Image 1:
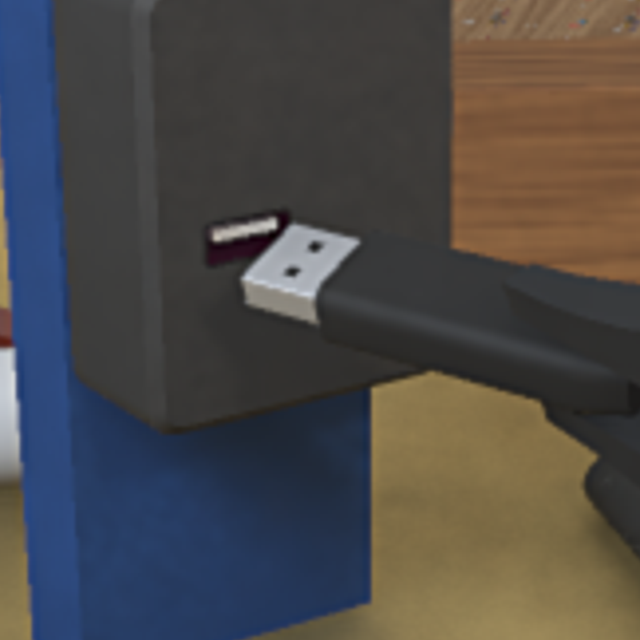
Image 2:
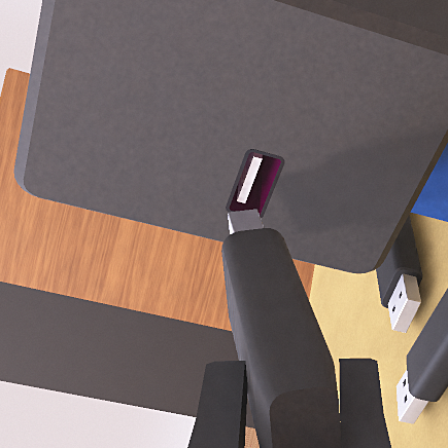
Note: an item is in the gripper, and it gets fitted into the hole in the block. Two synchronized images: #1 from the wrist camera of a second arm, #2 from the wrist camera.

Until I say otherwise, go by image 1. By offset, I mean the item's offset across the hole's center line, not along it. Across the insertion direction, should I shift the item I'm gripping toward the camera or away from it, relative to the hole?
I should shift it away from the camera.
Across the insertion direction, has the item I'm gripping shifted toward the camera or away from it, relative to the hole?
It has shifted toward the camera.
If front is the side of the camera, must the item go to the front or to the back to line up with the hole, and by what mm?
To the back, 2.8 mm.
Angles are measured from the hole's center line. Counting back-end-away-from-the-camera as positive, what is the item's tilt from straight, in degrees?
21 degrees
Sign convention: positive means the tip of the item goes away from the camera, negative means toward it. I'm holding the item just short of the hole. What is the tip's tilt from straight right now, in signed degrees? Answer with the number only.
-21
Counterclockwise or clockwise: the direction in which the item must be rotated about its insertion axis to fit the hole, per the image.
clockwise
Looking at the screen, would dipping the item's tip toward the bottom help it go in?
No
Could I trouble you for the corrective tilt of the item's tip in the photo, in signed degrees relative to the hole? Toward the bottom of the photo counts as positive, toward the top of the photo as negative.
-9°
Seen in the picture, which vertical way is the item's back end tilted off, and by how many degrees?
Up, 9°
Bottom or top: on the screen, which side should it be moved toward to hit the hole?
top
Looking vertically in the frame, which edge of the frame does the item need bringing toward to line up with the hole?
The top edge
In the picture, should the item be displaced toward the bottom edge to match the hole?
No
